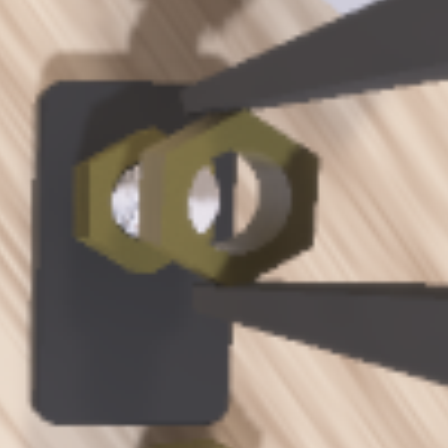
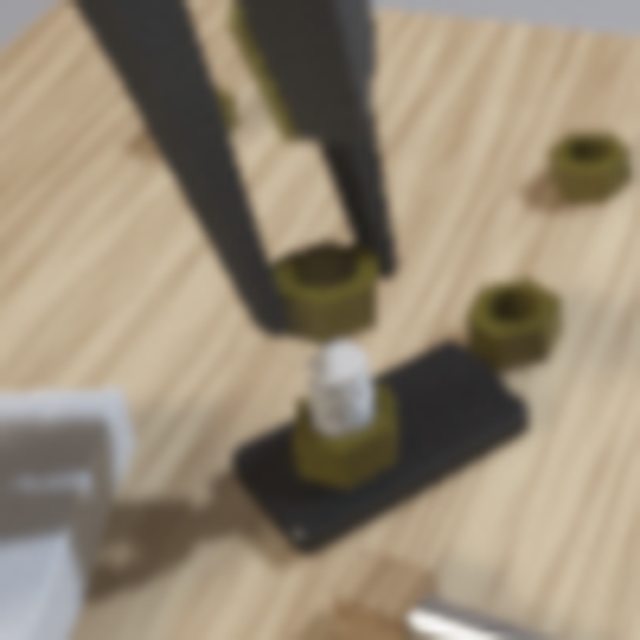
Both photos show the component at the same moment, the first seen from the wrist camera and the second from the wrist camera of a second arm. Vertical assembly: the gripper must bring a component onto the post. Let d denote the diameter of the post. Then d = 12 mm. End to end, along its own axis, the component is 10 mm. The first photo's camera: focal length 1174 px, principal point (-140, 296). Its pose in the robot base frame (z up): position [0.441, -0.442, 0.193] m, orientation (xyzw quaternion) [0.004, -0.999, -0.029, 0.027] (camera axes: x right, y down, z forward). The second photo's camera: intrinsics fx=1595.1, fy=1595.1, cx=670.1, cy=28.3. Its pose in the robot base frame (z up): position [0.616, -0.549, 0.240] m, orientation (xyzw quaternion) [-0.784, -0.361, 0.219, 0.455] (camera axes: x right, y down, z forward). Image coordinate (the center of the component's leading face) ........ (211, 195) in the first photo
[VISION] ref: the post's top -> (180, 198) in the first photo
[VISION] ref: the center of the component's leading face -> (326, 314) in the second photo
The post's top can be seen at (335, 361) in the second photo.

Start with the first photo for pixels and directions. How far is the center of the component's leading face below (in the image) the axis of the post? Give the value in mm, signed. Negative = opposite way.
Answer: 0
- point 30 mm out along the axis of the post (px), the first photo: (264, 192)
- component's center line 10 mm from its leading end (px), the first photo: (239, 201)
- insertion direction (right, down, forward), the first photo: [-0.05, -0.06, 1.00]
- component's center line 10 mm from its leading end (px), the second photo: (324, 271)
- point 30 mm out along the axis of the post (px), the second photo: (316, 238)
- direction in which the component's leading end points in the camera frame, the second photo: [-0.05, 0.90, 0.44]
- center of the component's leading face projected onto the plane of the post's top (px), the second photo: (334, 361)
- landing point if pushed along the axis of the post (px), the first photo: (181, 198)

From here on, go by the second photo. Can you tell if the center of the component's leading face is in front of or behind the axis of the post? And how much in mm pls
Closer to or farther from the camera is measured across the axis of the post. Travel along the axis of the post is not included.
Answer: 0 mm
